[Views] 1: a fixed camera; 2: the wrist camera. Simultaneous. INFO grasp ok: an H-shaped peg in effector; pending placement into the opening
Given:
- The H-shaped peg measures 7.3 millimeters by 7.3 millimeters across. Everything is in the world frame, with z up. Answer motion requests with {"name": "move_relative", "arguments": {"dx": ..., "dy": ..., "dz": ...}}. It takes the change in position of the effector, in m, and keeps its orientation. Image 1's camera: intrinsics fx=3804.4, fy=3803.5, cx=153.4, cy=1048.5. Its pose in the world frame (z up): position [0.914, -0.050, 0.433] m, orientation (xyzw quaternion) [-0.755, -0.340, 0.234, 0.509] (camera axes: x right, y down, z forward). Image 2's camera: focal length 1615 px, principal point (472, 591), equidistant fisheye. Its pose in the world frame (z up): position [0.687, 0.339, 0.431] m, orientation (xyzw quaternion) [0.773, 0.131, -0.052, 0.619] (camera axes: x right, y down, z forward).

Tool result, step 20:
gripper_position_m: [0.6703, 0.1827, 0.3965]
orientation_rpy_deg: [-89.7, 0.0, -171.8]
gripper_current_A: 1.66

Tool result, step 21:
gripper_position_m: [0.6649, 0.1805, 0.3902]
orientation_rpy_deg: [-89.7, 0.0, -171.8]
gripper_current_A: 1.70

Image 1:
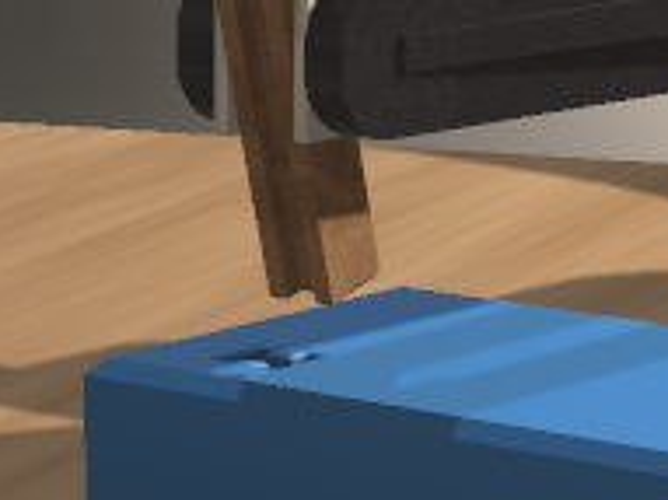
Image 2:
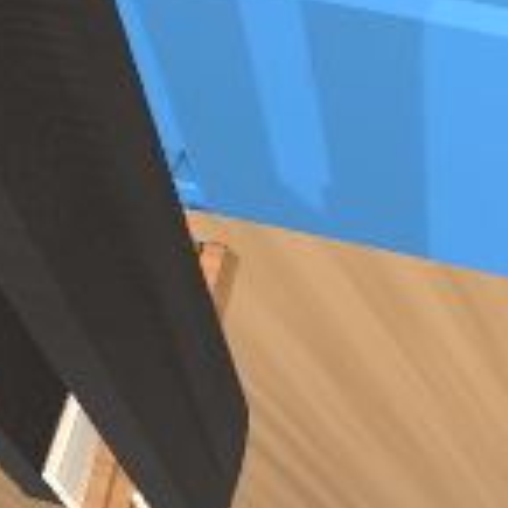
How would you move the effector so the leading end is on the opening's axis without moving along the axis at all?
{"name": "move_relative", "arguments": {"dx": -0.0072, "dy": -0.0004, "dz": 0.0000}}

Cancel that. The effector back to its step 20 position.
{"name": "move_relative", "arguments": {"dx": 0.0054, "dy": 0.0022, "dz": 0.0063}}
